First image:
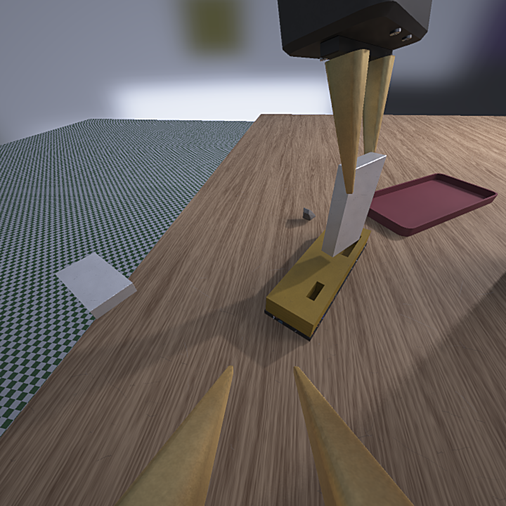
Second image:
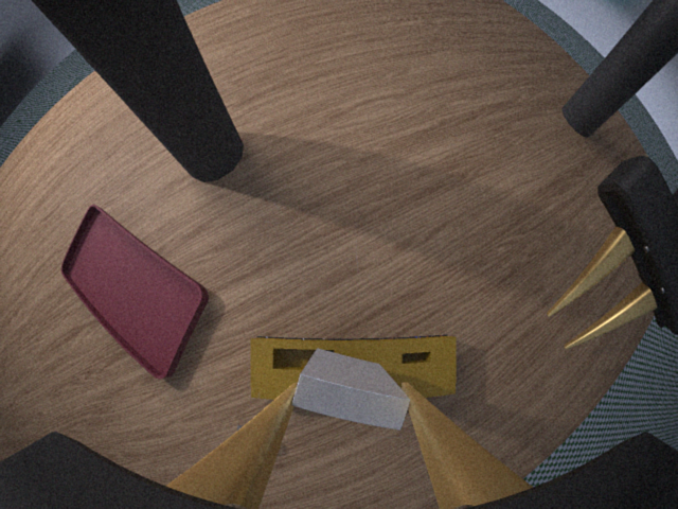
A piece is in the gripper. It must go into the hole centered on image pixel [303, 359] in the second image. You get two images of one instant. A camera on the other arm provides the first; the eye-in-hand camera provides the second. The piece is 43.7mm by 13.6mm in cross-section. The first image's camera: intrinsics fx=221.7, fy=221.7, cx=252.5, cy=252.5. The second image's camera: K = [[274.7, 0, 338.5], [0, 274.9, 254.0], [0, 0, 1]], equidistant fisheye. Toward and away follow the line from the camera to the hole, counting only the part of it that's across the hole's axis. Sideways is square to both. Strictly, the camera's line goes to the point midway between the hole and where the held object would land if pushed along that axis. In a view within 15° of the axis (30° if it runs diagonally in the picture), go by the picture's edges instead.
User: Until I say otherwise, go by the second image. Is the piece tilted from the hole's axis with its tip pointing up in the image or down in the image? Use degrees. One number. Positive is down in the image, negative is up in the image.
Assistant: -2
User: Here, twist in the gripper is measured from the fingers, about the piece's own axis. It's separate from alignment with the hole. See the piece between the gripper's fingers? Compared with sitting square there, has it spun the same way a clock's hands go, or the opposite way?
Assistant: It has spun the same way as a clock's hands, by 15°.
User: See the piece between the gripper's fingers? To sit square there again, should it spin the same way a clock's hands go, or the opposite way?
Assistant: It should spin the opposite way to a clock's hands, by 15°.
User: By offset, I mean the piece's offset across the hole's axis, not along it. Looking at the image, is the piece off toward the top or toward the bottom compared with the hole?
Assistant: It's off toward the bottom of the image.
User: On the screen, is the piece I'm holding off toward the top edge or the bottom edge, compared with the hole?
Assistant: bottom
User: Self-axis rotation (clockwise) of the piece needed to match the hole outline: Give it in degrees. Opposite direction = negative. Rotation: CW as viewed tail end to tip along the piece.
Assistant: -15
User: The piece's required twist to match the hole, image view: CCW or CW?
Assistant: CCW
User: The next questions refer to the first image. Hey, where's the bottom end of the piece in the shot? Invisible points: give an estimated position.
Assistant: (340, 244)
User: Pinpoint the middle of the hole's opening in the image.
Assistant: (348, 243)
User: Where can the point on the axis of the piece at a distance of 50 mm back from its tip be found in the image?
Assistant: (352, 200)
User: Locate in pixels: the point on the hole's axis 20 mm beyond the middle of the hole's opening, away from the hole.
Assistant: (352, 229)
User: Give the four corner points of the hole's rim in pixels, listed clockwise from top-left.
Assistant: (348, 231), (361, 236), (347, 257), (333, 251)
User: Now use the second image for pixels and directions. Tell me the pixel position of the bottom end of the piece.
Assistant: (345, 365)
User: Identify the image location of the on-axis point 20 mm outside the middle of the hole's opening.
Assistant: (299, 363)
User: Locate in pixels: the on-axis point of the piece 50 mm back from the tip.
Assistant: (348, 383)
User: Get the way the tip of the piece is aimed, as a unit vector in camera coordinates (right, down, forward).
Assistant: [0.00, 0.22, 0.98]
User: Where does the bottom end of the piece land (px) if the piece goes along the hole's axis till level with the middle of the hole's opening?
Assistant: (345, 362)
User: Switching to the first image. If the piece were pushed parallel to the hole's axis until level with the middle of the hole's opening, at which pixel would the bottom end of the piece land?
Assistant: (336, 257)
